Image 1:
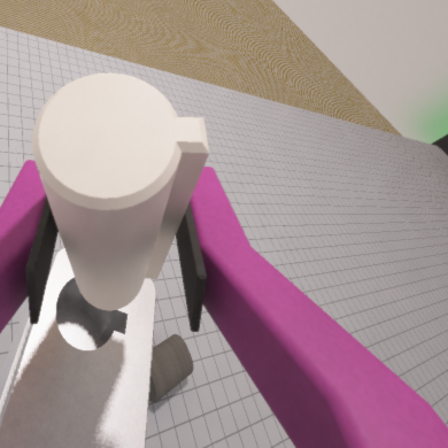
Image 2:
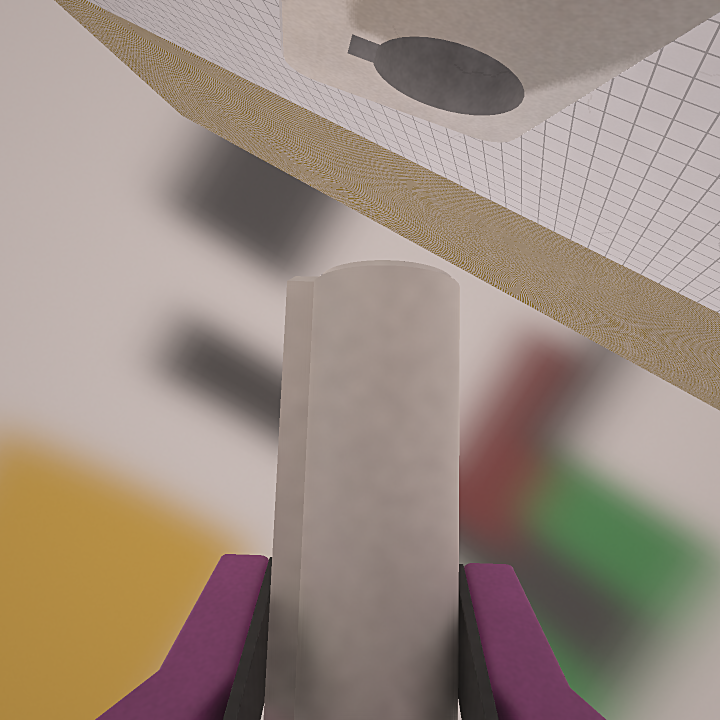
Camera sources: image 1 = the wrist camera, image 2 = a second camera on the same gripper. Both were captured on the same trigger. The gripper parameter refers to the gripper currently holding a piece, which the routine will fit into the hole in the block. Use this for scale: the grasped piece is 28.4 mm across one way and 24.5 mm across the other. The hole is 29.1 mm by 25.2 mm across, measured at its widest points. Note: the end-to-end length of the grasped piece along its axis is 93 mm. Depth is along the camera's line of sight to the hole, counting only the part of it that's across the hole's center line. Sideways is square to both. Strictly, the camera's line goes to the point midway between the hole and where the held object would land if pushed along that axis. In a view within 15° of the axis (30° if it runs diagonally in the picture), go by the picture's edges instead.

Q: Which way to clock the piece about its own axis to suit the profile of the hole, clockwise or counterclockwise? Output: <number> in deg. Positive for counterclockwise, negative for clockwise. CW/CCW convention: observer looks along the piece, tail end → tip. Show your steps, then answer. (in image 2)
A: Across its tip, its midline runs from (309, 279) to (463, 283)
Matched to the hole, that would run from (308, 275) to (459, 288)
So it's rolled about 11° counterclockwise
Final answer: -11

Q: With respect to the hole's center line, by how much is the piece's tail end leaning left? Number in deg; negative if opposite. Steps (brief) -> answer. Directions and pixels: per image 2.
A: Tip at (386, 281)
50 mm back along its center line: (378, 594)
If it were straight, that would be at (305, 553)
The difference has a component of 75.8 px right
At about 6.01 px/mm, that's 75.8 / 6.01 = 12.6 mm
Its tail end leans asin(12.6 / 50) = 15° that way, so its tip points left
Final answer: -15

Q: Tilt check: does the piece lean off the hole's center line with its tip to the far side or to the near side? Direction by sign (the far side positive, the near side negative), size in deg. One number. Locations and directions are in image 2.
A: 15

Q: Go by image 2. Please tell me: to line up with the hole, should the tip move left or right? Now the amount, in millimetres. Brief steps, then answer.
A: Tip at (386, 281), hole at (447, 80)
Gap along the axis ≈ 33.7 mm
Pushed straight in, it lands at (446, 80)
Its miss has a component of 1.1 px left
Scale that way ≈ 6.18 px/mm
Offset = 1.1 / 6.18 = 0.2 mm
Final answer: 0.2 mm right
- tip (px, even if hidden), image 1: (110, 266)
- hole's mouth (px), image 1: (87, 309)
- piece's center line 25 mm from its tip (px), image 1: (109, 246)
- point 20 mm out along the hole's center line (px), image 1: (99, 285)
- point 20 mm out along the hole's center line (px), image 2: (410, 202)
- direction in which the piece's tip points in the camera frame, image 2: [0.03, -0.99, 0.15]
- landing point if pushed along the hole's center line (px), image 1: (87, 309)
